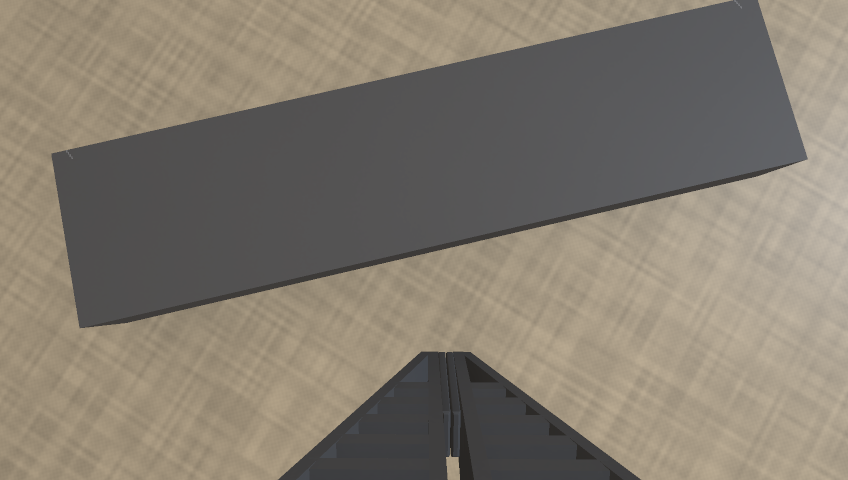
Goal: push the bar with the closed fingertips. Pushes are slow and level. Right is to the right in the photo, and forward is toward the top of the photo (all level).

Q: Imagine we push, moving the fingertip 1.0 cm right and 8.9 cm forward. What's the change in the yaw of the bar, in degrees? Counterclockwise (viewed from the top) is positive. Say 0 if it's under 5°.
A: 27

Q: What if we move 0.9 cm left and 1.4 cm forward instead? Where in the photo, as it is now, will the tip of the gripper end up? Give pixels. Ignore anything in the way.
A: (407, 307)

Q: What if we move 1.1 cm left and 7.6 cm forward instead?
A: (398, 54)
